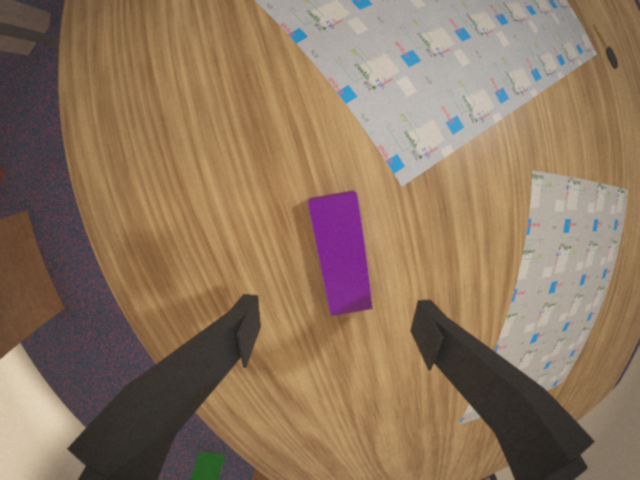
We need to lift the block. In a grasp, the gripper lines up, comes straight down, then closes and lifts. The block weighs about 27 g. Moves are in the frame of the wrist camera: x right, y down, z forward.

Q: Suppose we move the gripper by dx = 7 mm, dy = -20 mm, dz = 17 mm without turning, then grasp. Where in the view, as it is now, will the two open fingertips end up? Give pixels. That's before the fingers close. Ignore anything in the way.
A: (278, 268) and (415, 273)

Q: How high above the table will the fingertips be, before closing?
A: 25 mm

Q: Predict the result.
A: The fingers miss it, and close on air.
